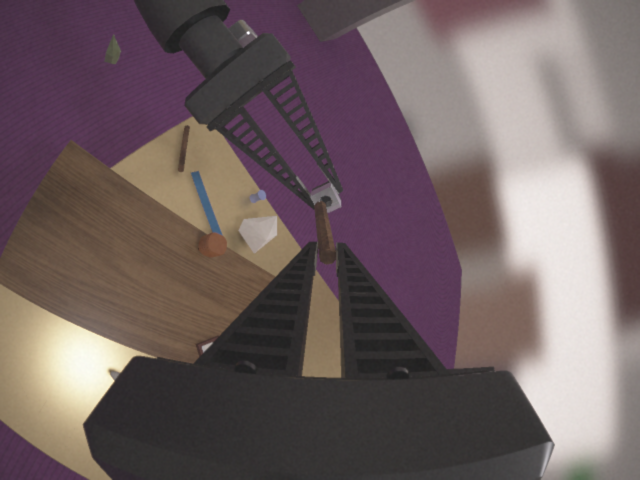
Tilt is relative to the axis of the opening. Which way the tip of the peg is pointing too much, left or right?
It points too much to the left.
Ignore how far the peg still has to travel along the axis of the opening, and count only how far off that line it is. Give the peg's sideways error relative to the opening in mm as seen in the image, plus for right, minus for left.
-4 mm
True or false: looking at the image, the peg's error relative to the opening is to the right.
False
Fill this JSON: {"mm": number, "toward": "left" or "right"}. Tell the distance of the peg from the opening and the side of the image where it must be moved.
{"mm": 4, "toward": "right"}
